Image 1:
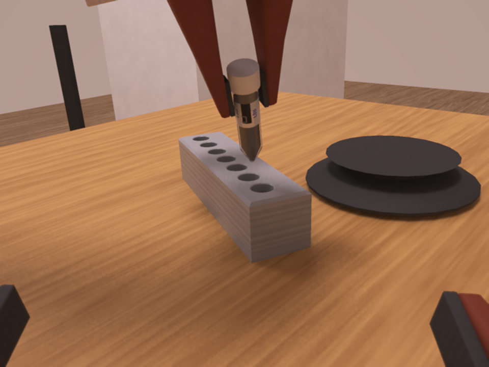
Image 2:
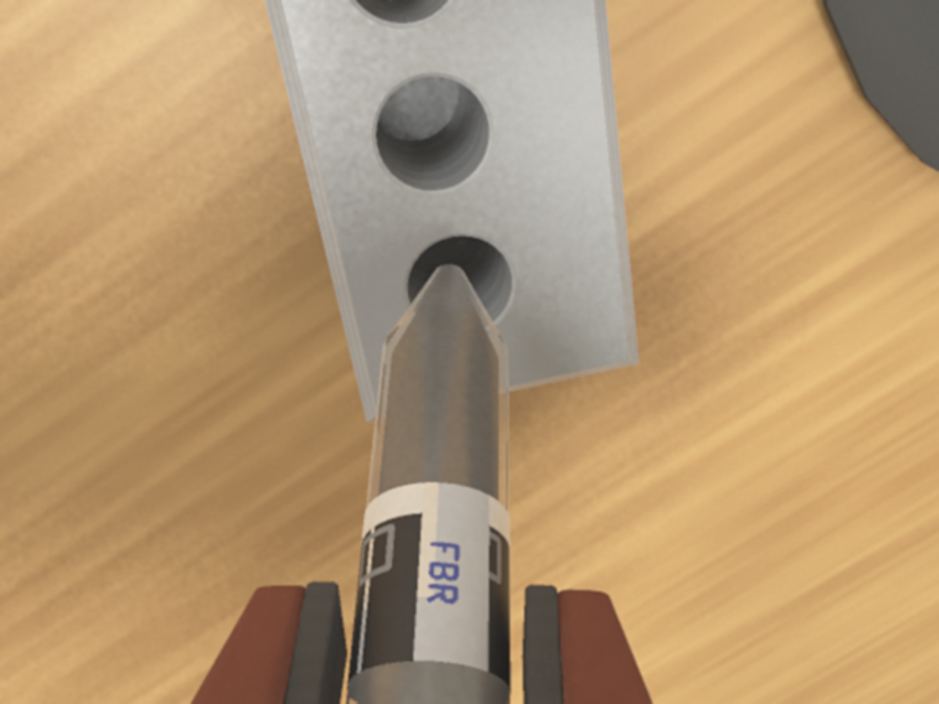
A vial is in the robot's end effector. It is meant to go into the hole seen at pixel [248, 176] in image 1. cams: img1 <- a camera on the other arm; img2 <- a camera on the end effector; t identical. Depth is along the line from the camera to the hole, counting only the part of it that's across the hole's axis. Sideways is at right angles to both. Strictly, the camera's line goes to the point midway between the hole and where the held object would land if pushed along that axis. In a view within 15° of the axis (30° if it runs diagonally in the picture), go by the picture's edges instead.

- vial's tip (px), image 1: [252, 160]
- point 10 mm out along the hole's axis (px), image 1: [248, 159]
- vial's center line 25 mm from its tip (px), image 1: [248, 124]
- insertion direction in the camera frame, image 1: [0.04, 0.92, 0.38]
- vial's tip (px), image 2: [449, 275]
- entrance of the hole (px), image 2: [433, 135]
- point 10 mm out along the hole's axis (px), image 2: [445, 158]
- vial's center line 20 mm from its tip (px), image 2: [441, 442]
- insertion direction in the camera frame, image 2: [-0.15, -0.42, 0.89]
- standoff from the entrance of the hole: 13.1 mm
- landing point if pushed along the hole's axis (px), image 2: [434, 233]
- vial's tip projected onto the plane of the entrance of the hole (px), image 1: [253, 183]
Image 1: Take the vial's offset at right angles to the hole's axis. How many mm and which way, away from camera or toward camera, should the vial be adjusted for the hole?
10.6 mm away from the camera.
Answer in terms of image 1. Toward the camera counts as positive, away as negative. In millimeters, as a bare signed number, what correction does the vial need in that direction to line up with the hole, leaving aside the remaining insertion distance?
-10.6
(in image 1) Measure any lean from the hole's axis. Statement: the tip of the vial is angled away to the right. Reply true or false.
true
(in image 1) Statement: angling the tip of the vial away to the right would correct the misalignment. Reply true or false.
false
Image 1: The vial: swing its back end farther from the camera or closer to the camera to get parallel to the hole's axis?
farther
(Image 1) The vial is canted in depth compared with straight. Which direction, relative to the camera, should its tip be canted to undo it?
Toward the camera
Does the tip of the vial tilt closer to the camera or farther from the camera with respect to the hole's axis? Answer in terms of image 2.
closer
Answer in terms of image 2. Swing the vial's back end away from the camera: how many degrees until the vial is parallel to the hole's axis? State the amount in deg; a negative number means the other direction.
-21
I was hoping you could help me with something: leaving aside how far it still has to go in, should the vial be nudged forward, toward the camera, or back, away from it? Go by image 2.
forward
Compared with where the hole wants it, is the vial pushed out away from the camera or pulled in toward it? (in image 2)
Pushed out
